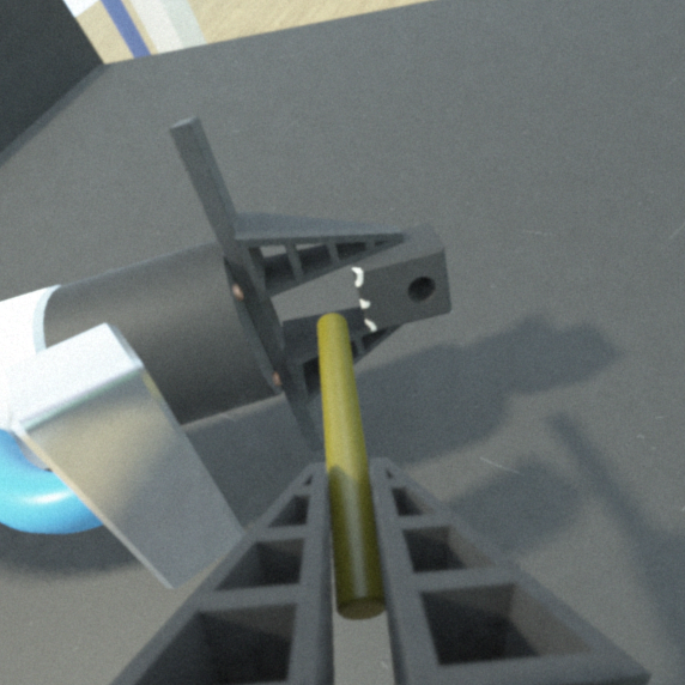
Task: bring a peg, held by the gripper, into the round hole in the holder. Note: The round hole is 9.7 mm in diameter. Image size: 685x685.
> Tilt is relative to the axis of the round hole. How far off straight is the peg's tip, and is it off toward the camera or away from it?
5.6°, toward the camera
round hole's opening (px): (422, 290)
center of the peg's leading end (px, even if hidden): (332, 324)
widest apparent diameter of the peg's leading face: 25 px
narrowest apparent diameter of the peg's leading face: 20 px
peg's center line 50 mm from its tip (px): (346, 461)
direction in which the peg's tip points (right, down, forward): [-0.10, -0.67, 0.73]
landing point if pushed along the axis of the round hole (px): (330, 297)
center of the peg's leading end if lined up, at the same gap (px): (433, 316)
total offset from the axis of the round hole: 30.1 mm
